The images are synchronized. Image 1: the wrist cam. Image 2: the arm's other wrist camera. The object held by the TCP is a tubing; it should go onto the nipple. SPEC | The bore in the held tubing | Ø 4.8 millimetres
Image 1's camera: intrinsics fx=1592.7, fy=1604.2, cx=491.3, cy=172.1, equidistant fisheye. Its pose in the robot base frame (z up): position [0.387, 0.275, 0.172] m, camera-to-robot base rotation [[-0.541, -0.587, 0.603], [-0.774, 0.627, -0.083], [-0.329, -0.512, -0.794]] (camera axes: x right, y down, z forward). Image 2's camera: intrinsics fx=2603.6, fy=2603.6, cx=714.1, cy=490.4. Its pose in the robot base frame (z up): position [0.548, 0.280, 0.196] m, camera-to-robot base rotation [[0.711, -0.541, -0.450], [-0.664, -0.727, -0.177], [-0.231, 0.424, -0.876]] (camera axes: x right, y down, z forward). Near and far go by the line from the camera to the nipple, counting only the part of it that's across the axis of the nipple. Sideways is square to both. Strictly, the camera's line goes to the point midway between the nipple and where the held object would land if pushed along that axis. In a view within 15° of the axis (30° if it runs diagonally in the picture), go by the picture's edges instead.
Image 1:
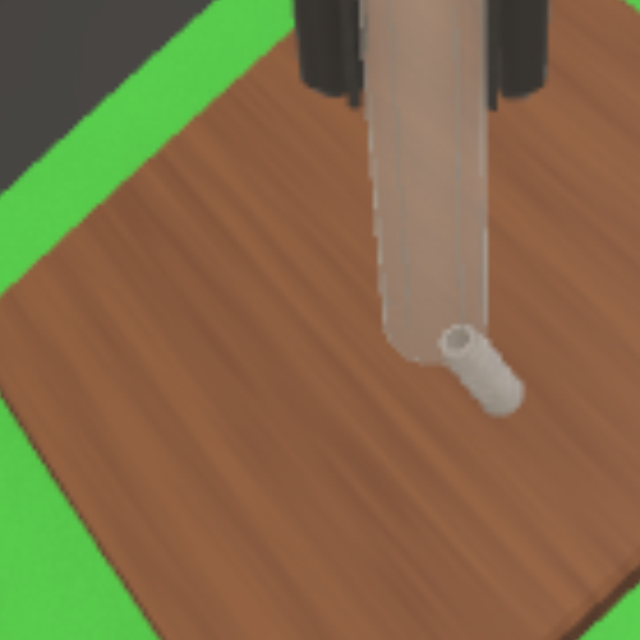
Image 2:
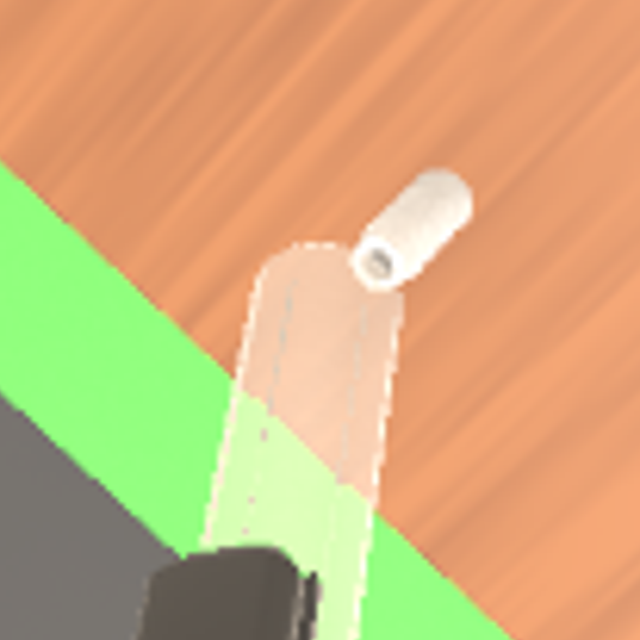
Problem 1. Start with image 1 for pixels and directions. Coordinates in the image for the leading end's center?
(435, 324)
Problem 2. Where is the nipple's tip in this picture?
(457, 340)
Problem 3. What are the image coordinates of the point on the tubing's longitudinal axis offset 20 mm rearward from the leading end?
(428, 167)
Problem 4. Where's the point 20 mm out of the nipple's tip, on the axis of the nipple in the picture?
(371, 233)
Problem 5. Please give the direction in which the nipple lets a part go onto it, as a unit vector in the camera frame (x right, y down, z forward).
[0.33, 0.51, 0.79]
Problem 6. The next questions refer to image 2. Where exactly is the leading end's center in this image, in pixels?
(328, 298)
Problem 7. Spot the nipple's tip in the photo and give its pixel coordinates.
(377, 265)
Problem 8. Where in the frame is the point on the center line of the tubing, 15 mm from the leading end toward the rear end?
(299, 463)
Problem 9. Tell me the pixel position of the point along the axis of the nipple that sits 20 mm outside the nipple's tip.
(255, 388)
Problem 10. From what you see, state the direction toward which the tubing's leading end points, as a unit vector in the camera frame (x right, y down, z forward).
[0.00, -0.68, 0.73]
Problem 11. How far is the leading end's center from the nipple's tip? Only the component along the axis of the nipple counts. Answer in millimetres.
5.6 mm
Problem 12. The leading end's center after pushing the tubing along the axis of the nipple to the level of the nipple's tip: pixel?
(360, 266)
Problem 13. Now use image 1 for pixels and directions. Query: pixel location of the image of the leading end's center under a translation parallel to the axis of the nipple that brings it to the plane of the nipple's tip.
(457, 351)
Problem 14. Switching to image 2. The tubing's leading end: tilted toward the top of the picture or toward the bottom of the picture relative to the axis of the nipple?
Up
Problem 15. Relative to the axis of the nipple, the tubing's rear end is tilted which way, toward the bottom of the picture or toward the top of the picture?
Down
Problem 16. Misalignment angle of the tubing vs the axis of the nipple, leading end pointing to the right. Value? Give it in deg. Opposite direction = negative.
-12.8
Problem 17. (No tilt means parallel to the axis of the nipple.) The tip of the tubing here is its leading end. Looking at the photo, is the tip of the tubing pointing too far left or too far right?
It's pointing too far left.
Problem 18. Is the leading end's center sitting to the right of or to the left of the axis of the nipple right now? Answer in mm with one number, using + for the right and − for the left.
-1.1
